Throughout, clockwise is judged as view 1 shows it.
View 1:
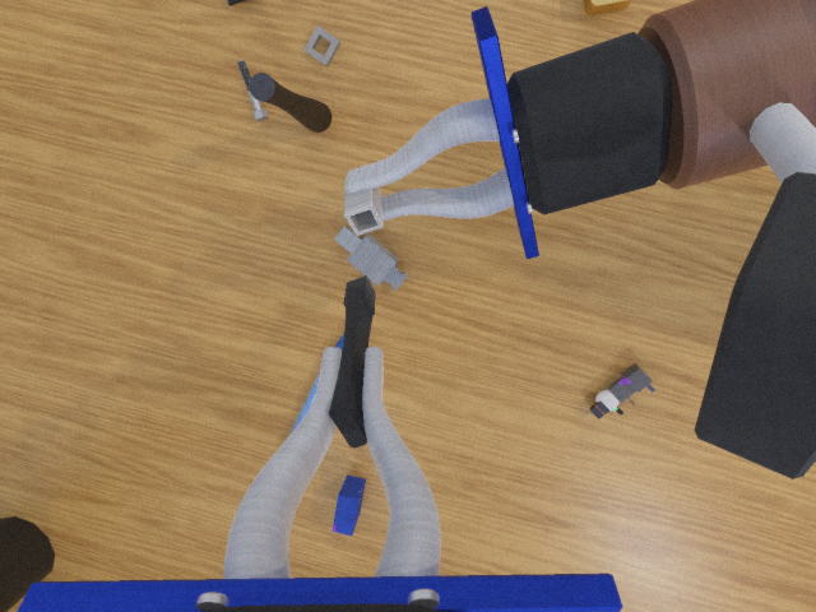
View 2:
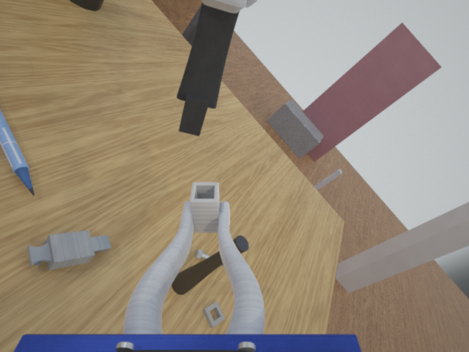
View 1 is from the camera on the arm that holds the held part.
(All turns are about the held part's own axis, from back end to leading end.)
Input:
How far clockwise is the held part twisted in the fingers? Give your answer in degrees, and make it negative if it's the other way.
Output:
-21
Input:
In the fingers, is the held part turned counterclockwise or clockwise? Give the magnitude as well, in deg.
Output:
Counterclockwise, 21°
